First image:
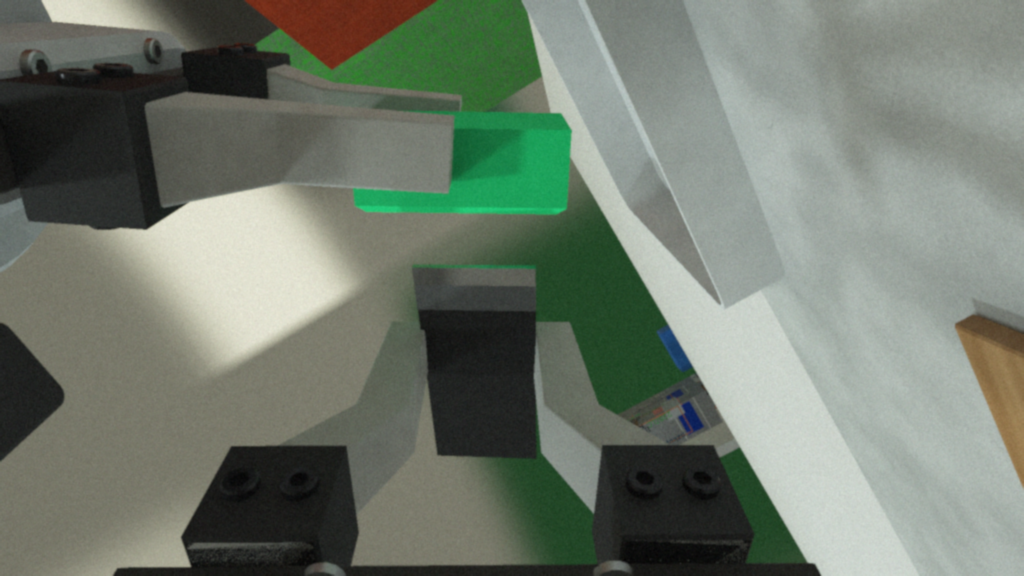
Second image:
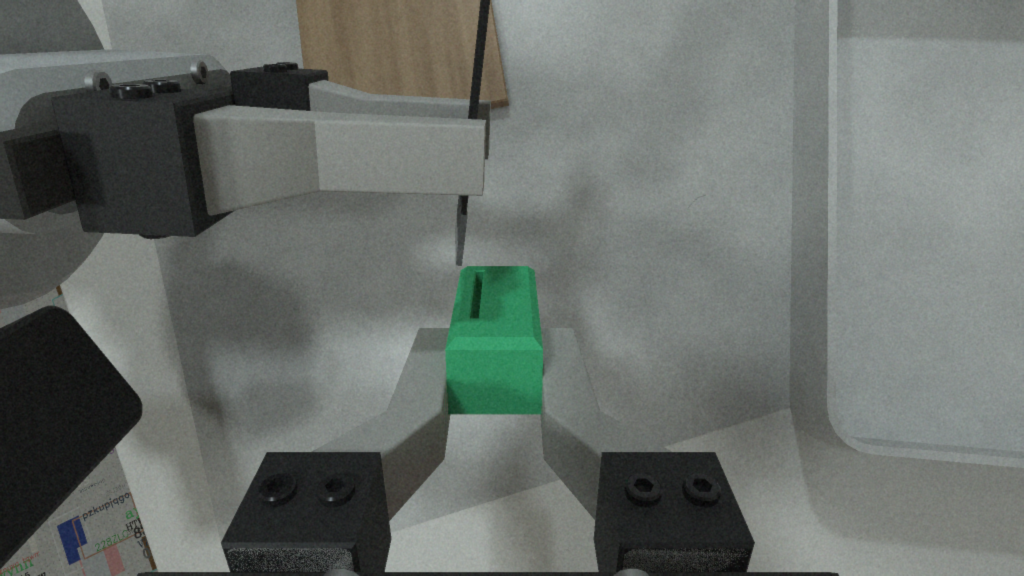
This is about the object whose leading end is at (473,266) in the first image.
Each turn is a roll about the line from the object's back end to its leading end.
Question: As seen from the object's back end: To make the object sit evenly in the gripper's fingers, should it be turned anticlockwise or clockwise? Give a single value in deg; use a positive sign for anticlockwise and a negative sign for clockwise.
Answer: -5
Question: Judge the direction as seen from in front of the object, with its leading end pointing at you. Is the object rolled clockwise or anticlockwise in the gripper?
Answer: Clockwise
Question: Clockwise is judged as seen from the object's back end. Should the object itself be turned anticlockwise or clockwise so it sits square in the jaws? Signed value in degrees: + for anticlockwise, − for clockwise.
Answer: -5
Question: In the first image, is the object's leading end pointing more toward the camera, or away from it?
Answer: Toward
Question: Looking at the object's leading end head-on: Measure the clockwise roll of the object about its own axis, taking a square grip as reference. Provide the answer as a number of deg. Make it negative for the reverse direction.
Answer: +5
